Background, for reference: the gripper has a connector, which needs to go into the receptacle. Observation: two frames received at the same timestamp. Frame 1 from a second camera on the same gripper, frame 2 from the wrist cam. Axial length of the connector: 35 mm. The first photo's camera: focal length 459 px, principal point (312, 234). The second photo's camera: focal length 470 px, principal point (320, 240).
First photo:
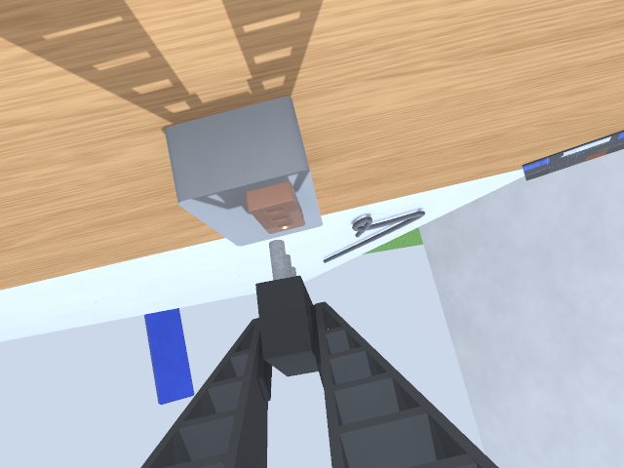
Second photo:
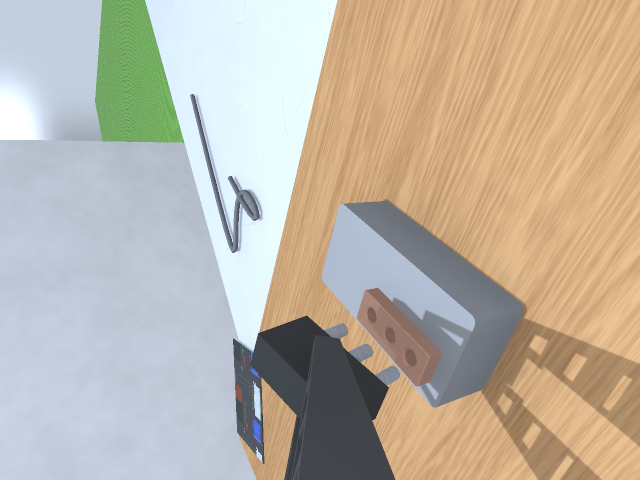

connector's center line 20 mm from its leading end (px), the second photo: (327, 370)

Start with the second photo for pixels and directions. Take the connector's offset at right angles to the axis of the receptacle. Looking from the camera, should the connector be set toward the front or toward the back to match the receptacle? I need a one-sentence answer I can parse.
It should be set toward the back.
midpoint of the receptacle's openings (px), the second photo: (388, 335)
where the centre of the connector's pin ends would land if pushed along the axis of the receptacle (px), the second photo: (398, 342)
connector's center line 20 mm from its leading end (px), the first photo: (291, 315)

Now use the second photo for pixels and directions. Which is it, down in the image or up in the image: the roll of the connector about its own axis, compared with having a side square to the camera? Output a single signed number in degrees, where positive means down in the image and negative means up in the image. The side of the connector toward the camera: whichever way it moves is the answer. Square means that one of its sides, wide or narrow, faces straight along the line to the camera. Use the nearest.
-32.1
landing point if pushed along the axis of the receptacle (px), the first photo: (274, 216)

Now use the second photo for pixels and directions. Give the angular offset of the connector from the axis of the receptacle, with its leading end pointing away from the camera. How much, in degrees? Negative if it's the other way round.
11.4

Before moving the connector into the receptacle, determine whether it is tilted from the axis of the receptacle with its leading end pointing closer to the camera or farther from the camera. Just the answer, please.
farther
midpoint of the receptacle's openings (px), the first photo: (280, 219)
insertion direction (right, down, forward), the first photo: [-0.23, -0.95, 0.20]
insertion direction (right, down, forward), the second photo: [0.85, -0.09, 0.52]
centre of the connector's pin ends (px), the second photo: (367, 350)
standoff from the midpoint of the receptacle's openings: 14 mm

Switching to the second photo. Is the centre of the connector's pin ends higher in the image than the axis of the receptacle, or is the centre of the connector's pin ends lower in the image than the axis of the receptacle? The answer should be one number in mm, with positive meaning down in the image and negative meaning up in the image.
3

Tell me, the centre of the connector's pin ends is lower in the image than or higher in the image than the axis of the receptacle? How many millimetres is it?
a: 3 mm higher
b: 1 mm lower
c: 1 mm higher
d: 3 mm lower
d
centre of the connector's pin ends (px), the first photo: (283, 257)
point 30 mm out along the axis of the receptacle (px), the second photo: (319, 353)

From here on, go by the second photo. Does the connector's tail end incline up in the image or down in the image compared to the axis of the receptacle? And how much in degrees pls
7.8 degrees down
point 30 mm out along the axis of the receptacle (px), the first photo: (300, 304)
